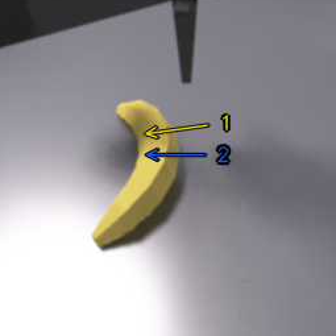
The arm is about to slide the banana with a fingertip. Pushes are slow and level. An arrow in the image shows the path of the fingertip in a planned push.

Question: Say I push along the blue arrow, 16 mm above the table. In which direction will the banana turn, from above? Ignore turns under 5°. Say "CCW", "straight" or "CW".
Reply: straight

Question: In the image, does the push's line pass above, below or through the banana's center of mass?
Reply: Through it

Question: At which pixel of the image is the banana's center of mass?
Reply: (147, 156)
